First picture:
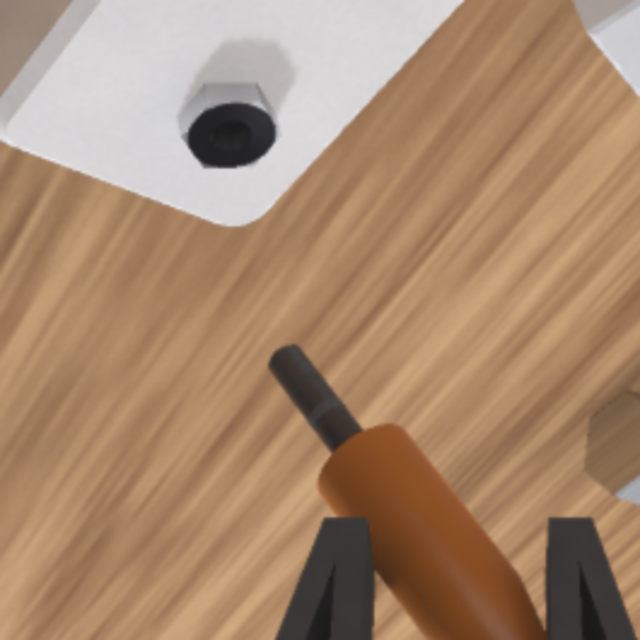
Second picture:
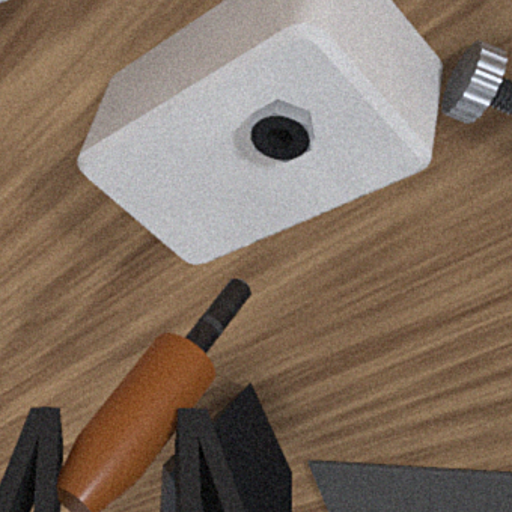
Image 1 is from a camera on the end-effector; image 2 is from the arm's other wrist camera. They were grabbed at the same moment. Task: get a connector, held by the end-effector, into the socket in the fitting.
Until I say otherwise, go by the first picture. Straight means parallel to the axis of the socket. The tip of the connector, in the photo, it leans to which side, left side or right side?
left

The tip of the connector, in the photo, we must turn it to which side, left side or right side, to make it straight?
right

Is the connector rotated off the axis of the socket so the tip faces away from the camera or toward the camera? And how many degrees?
0 degrees
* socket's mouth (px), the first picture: [231, 136]
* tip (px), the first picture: [282, 355]
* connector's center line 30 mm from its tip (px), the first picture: [467, 600]
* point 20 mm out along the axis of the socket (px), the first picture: [266, 285]
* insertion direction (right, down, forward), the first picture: [-0.25, -0.79, 0.55]
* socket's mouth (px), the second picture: [280, 138]
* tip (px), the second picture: [242, 285]
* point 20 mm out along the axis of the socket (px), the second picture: [254, 238]
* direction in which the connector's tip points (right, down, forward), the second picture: [0.56, -0.69, 0.46]
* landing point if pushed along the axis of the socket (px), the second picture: [280, 138]
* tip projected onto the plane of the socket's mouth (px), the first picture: [231, 136]
